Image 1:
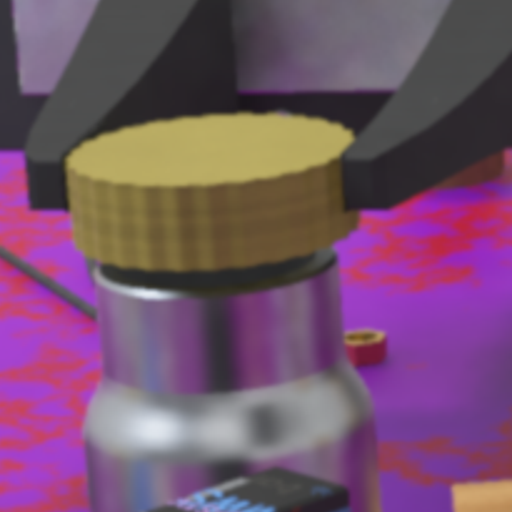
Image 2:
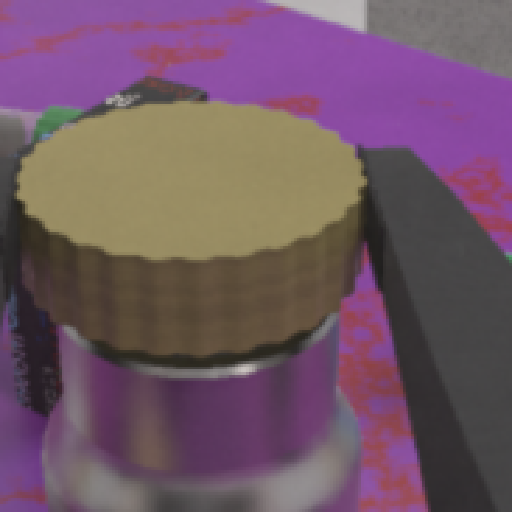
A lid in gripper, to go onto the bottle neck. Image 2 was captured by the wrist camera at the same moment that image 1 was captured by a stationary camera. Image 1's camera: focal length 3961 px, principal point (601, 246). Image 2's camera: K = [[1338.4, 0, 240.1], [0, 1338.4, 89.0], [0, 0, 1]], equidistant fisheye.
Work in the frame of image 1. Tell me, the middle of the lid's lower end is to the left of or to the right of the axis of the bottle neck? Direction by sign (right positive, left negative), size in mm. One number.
0.6
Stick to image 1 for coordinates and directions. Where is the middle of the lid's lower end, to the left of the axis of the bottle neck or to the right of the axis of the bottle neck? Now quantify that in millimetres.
0.6 mm right
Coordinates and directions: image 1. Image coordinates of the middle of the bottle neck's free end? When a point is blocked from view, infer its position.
(216, 259)
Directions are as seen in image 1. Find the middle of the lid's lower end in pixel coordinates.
(217, 231)
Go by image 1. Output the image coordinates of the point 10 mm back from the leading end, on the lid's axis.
(212, 170)
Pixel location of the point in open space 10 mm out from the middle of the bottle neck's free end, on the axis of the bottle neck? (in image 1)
(211, 199)
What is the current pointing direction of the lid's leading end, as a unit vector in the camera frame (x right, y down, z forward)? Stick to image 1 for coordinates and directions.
[0.05, 0.96, 0.27]
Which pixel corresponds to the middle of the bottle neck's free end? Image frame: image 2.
(198, 290)
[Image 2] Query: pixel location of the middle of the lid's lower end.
(192, 260)
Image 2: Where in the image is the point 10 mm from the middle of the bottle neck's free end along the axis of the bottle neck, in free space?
(196, 227)
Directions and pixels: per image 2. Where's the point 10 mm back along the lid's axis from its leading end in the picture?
(190, 195)
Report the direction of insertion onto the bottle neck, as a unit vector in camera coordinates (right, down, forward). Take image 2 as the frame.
[0.01, 0.92, 0.39]
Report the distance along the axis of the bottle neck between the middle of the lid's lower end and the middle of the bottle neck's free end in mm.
4.8 mm
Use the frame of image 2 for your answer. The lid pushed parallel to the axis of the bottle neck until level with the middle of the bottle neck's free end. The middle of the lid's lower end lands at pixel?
(193, 289)
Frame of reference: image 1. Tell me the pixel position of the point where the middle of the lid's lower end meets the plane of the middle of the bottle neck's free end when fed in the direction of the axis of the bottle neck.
(219, 259)
